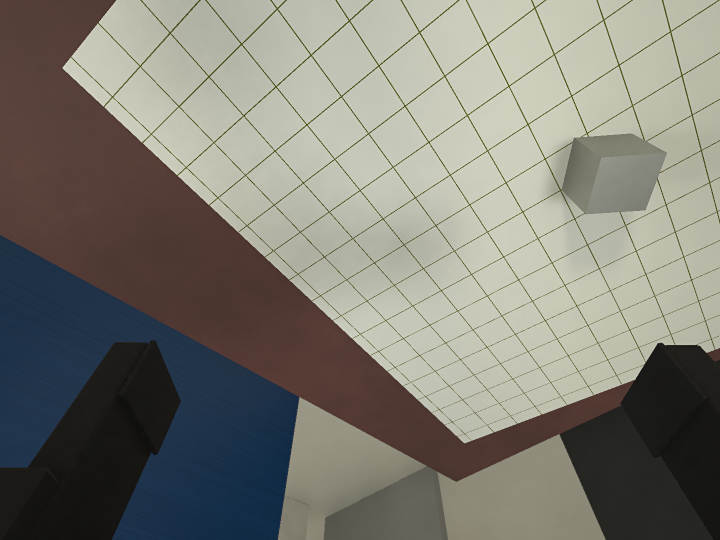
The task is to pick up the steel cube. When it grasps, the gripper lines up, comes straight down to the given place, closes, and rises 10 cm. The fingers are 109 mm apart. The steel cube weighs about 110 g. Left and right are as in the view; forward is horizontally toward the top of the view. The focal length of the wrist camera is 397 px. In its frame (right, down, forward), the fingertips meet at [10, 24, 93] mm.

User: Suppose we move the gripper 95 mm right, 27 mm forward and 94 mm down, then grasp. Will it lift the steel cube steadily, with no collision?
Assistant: Yes.
